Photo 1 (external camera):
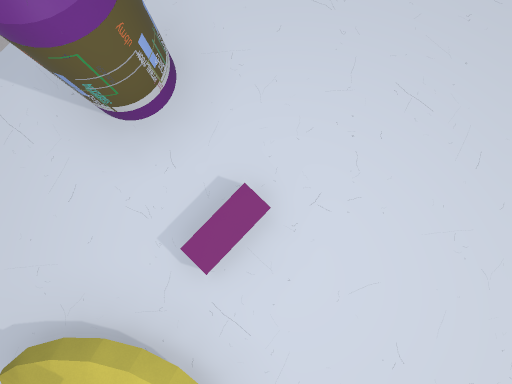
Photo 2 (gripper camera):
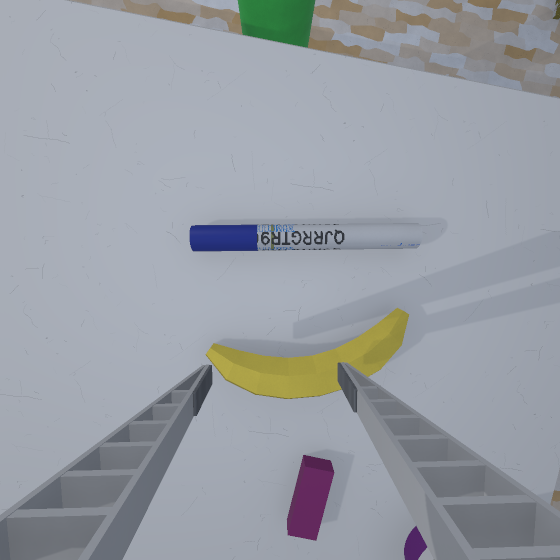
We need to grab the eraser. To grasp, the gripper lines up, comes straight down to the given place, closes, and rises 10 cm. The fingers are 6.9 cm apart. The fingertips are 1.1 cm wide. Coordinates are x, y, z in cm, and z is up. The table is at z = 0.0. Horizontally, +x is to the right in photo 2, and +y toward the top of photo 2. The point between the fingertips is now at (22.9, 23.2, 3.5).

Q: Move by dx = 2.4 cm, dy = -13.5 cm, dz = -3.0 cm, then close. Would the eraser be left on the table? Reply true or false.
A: true

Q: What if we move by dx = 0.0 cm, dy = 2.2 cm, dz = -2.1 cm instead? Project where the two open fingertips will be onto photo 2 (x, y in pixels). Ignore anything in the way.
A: (219, 325) and (330, 324)
